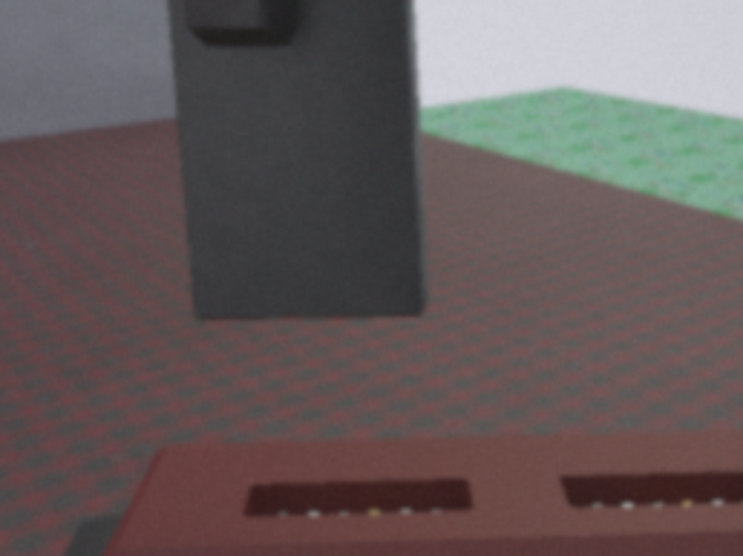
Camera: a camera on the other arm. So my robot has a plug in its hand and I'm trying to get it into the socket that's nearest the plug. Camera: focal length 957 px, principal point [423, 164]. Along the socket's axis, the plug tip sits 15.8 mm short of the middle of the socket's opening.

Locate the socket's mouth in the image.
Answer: [359, 496]

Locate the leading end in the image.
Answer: [313, 310]

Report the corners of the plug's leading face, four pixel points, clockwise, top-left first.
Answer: [192, 321], [214, 302], [430, 299], [423, 318]

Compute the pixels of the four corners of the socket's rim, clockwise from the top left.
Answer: [250, 483], [468, 477], [474, 510], [240, 517]

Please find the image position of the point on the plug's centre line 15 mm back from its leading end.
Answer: [300, 120]

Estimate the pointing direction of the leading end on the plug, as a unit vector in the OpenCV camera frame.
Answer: [0.05, 0.99, 0.14]

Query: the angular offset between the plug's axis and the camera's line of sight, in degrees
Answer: 74°

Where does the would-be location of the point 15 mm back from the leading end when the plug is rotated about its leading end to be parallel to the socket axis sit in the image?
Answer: [308, 120]

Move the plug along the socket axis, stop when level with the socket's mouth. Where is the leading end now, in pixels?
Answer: [319, 497]

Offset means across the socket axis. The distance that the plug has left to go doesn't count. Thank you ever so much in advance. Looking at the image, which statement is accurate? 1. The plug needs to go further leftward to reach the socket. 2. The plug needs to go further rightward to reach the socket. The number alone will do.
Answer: 2

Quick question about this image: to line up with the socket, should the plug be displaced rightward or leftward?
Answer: It should be displaced rightward.

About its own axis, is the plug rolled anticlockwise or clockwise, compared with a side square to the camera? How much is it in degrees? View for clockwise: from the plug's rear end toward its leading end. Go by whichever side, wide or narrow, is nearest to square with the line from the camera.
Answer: Clockwise, 14°

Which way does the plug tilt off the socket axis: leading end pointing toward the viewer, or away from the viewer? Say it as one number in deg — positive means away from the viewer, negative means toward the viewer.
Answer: -2

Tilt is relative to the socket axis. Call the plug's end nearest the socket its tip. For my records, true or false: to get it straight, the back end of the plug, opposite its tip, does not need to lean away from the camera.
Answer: True

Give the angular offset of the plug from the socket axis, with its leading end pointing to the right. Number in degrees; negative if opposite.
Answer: 2

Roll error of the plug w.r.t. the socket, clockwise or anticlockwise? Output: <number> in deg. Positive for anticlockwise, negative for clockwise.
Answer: -9
